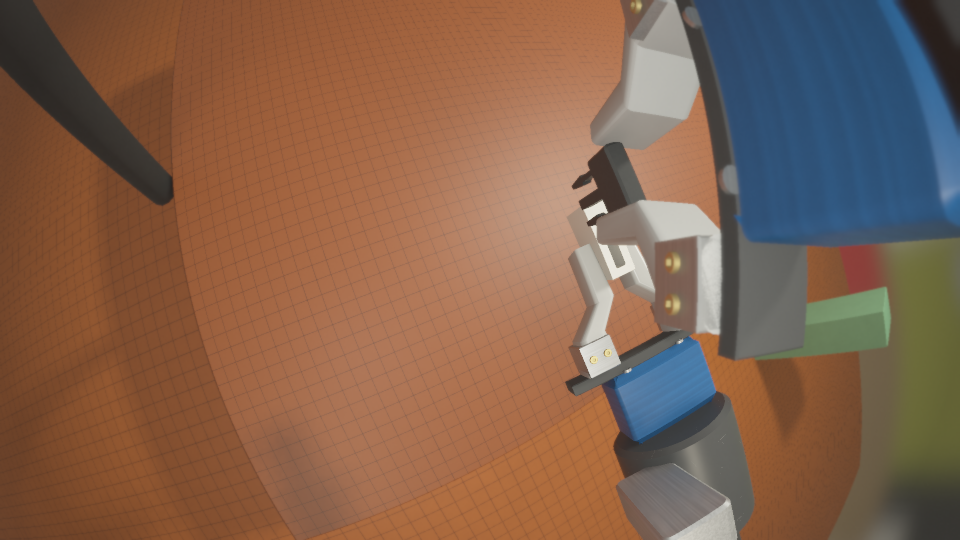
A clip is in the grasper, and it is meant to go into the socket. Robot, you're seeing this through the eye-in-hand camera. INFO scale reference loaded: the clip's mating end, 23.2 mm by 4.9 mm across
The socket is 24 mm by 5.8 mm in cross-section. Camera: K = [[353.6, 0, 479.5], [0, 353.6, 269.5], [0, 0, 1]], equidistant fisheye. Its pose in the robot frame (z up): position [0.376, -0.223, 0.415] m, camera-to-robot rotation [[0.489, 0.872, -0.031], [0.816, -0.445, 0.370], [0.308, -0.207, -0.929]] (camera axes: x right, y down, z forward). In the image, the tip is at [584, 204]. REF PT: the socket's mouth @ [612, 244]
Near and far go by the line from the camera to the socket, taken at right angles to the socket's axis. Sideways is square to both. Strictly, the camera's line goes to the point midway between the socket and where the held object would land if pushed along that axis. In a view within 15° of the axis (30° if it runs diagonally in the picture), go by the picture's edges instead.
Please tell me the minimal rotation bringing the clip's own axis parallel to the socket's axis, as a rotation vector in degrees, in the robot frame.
[1, -2, -1]
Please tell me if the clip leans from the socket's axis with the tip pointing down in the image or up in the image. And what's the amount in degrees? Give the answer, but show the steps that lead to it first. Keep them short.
Tip at [584, 204]
30 mm back along its center line: [608, 189]
If it were straight, that would be at [606, 187]
The difference has a component of 2.7 px down in the image
At about 2.56 px/mm, that's 2.7 / 2.56 = 1.1 mm
Its tail end leans asin(1.1 / 30) = 2° that way, so its tip points up in the image
Answer: Up, 2°
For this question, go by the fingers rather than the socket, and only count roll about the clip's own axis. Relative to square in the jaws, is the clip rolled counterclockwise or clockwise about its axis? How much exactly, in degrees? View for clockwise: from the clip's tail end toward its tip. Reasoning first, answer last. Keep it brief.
Across its tip, its midline runs from [575, 183] to [592, 224]
Square in the fingers, that would run from [583, 182] to [585, 226]
So it's rolled about 21° counterclockwise
Answer: Counterclockwise, 21°
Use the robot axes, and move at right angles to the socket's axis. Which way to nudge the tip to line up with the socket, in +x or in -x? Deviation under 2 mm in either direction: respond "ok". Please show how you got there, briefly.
Move down in the image ≈ 23.7 mm, along [1.00, -0.06, -0.02]
Move away from the camera ≈ 8.5 mm, along [0.06, 0.94, 0.35]
x: 23.7 × 1.0 + 8.5 × 0.06 = 24.2 mm
Answer: +x
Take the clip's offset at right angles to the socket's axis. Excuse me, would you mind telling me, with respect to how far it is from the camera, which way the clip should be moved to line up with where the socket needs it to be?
Farther from the camera
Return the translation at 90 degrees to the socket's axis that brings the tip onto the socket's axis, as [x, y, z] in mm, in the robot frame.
[24.2, 6.5, 2.4]
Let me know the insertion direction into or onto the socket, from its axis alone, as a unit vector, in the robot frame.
[0.00, 0.35, -0.94]
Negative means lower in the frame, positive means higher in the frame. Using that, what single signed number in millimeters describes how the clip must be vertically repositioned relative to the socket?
-23.7 mm
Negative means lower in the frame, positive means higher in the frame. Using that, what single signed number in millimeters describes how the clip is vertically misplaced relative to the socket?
+23.7 mm
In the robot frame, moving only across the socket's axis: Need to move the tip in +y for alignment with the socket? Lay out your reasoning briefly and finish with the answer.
Move down in the image ≈ 23.7 mm, along [1.00, -0.06, -0.02]
Move away from the camera ≈ 8.5 mm, along [0.06, 0.94, 0.35]
y: 23.7 × -0.06 + 8.5 × 0.94 = 6.6 mm
Answer: Yes
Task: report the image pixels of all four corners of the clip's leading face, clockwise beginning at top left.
[571, 185], [580, 182], [597, 223], [588, 226]
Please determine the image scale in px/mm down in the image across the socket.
2.0
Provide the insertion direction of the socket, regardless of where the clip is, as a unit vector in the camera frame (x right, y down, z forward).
[0.00, 0.04, 1.00]
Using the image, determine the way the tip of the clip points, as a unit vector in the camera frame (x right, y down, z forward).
[-0.03, 0.01, 1.00]
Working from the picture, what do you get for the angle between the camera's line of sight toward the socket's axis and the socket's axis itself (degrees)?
23°
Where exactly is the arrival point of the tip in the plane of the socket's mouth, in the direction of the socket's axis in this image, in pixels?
[578, 209]
